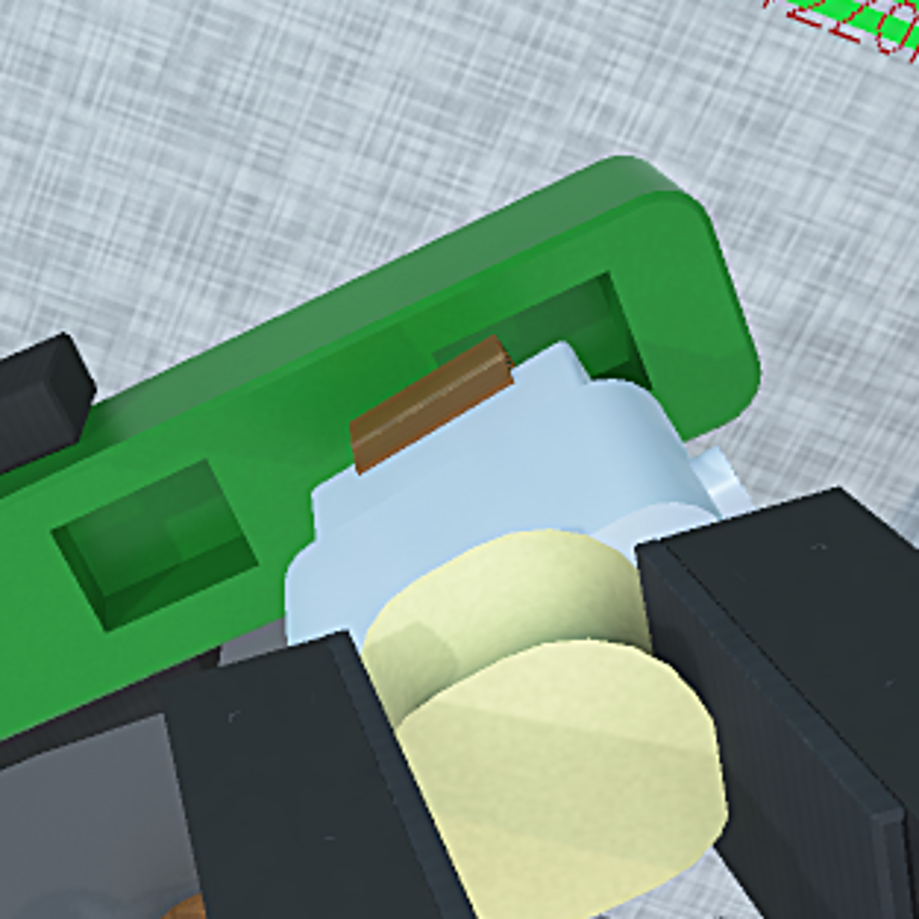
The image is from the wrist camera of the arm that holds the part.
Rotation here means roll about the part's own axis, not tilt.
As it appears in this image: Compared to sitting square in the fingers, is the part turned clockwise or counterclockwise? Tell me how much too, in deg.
Counterclockwise, 19 degrees
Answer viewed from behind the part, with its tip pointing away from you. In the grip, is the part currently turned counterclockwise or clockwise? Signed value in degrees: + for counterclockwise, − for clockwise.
+19
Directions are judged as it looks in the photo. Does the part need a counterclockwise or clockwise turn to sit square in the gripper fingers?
Clockwise
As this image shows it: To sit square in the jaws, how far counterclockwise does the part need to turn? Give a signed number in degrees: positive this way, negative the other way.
-19
